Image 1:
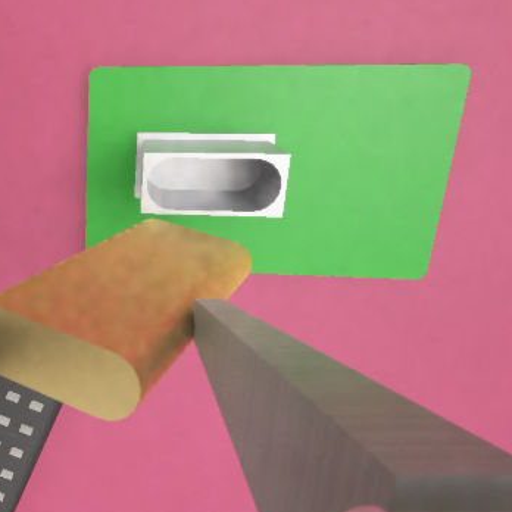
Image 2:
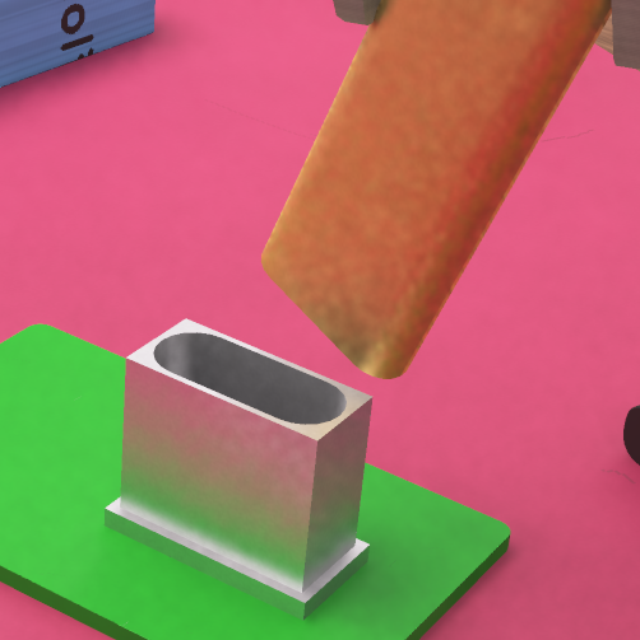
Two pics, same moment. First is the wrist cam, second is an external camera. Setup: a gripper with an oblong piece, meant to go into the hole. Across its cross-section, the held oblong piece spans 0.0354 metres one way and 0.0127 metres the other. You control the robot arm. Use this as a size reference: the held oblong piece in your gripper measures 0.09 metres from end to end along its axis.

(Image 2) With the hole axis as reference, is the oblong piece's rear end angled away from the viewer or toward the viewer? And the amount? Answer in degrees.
13° toward
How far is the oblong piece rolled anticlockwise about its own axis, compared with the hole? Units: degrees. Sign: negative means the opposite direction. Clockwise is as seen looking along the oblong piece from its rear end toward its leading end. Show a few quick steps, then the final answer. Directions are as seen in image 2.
Across its leading end, its midline runs from [272, 245] to [399, 375]
Matched to the hole, that would run from [261, 250] to [409, 368]
So it's rolled about 10° clockwise
So: -10
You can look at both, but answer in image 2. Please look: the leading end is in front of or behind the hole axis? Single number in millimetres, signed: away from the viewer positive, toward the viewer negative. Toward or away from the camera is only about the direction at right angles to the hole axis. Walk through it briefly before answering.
Image 2: leading end at [334, 309], hole at [249, 377]
Image 1: leading end at [189, 250], hole at [213, 184]
Let g be the gap along the axis, d the offset away from image 2's camera, and s the offset to the right in image 2
s ≈ 14.2 mm
In image 2 it looks 13.4 mm out along the axis: 0.84 g + 0.54 d - 0.01 s = 13.4
In image 1 it looks 13.0 mm out along the axis: 0.22 g + 0.98 d - 0.05 s = 13.0
Solving: g = 8.3 mm, d = 12.1 mm
So: 12.1
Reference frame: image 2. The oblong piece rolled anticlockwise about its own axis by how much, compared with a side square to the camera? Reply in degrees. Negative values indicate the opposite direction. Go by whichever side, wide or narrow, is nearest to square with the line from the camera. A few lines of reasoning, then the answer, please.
Across its leading end, its midline runs from [272, 245] to [399, 375]
Square to the camera, that would run from [248, 264] to [420, 353]
So it's rolled about 27° clockwise
So: -27
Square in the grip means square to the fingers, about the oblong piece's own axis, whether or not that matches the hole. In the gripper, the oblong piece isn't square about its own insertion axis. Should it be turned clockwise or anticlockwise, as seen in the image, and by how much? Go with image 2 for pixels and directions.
anticlockwise, 11°
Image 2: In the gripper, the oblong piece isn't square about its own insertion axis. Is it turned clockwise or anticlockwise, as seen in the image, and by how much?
clockwise, 11°
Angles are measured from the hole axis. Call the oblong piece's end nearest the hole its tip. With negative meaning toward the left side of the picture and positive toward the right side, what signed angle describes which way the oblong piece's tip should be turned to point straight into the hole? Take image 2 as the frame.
+16°
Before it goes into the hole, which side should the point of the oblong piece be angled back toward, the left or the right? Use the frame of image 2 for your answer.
It should be angled back toward the right.
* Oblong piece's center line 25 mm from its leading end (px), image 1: [163, 271]
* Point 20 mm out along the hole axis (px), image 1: [221, 198]
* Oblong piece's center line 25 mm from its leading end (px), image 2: [385, 211]
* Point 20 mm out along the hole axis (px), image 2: [256, 279]
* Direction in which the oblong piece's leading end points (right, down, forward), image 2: [-0.37, 0.65, 0.66]
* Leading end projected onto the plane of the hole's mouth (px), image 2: [330, 348]
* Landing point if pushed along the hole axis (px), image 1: [187, 243]
